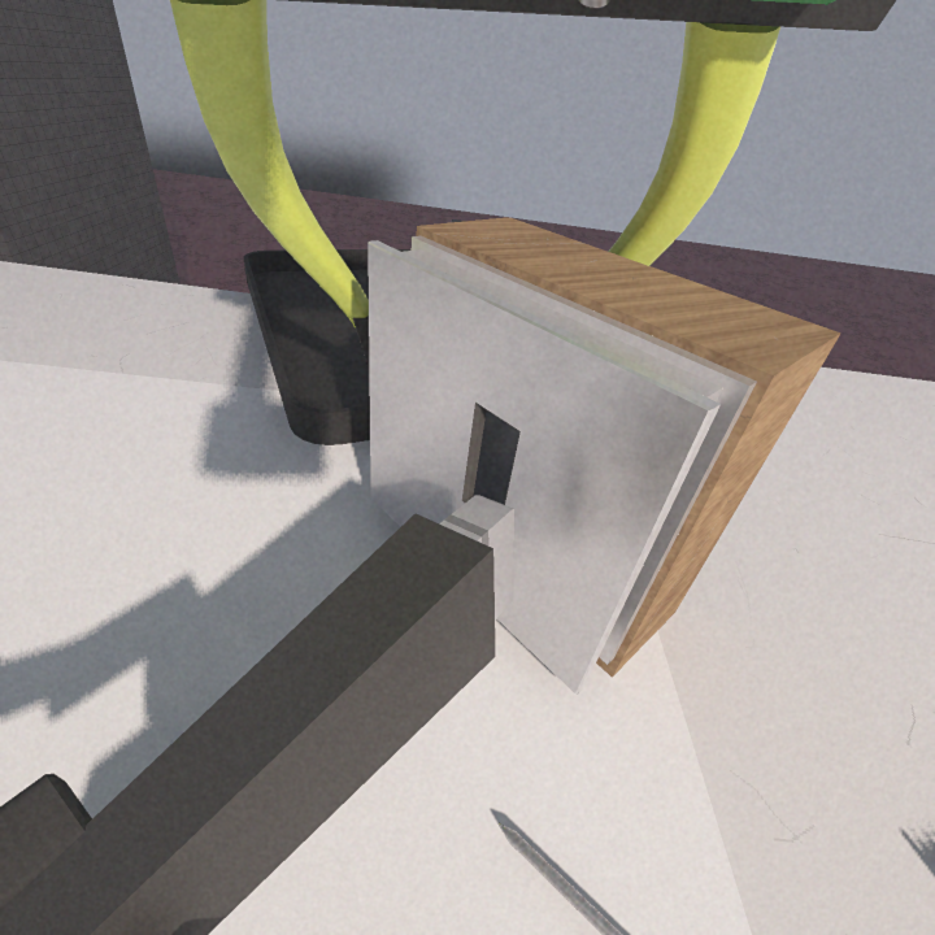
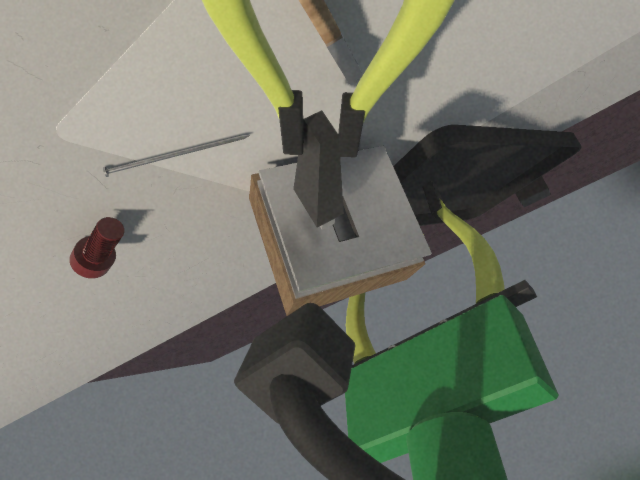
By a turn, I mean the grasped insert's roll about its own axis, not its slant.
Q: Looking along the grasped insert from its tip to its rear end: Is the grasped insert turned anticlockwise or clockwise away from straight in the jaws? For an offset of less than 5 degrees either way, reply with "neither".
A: clockwise
